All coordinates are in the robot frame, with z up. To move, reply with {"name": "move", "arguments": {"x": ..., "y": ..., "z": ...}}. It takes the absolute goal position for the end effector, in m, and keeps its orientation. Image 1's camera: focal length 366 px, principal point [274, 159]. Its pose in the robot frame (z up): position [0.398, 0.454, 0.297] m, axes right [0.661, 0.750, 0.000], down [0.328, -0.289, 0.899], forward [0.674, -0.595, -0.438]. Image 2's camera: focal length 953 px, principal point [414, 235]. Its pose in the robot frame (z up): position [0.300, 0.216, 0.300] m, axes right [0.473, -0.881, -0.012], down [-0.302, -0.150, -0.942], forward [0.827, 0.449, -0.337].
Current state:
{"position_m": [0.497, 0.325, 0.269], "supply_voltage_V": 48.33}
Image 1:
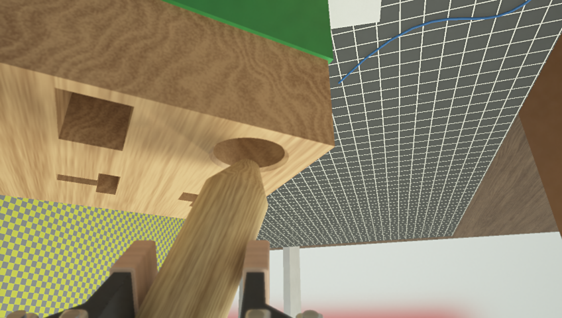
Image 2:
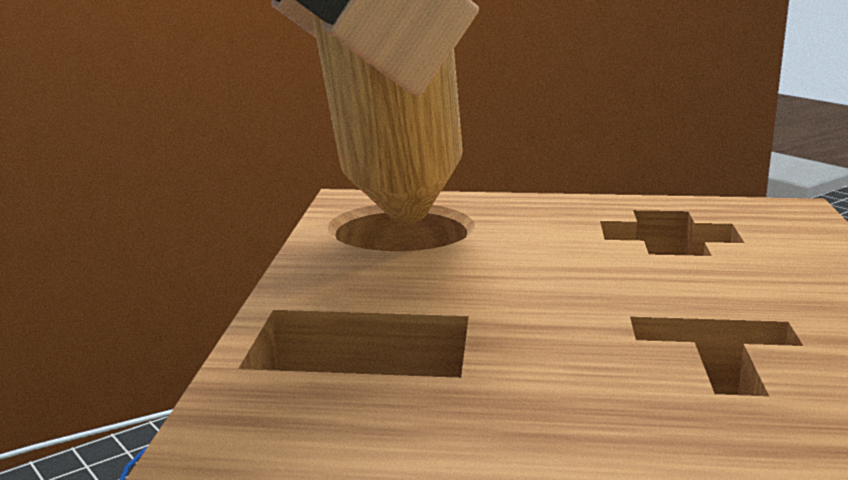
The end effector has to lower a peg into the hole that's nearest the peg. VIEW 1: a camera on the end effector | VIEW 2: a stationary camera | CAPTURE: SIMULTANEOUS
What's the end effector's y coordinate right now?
0.325 m

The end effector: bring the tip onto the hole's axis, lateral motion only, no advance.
{"name": "move", "arguments": {"x": 0.495, "y": 0.326, "z": 0.269}}
